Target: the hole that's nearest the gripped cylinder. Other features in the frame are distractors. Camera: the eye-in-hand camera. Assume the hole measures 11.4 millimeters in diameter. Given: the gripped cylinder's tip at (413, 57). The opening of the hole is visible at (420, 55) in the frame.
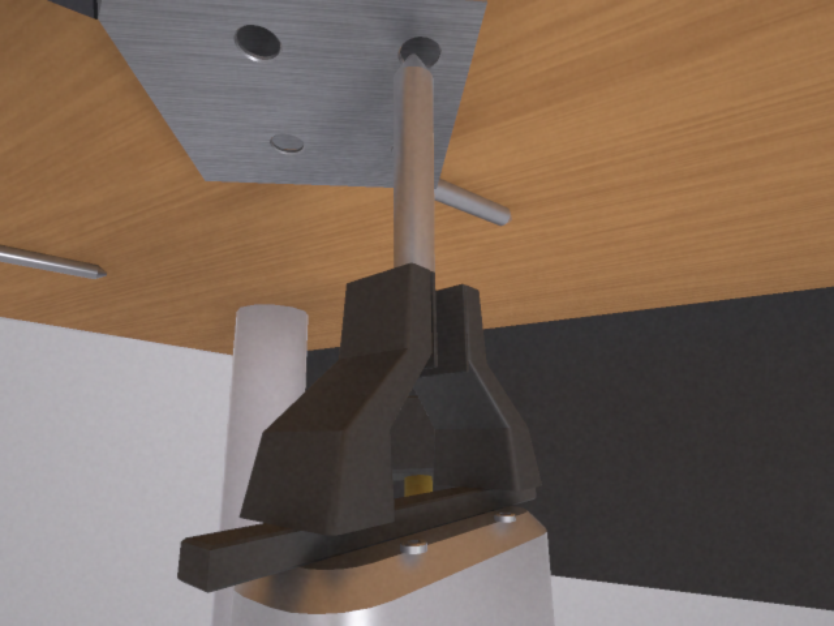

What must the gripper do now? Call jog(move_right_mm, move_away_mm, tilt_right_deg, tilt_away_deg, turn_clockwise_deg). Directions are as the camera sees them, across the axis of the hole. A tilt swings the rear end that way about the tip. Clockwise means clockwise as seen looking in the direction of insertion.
jog(2.0, 2.3, 1, -8, 0)
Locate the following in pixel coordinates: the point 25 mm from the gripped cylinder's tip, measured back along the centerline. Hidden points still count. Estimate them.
(413, 143)
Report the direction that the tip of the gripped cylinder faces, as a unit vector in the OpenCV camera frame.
[-0.01, -0.99, 0.11]
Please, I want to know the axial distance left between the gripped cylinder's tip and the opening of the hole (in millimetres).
2.8
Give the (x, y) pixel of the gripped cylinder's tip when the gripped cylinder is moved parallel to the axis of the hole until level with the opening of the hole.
(412, 48)
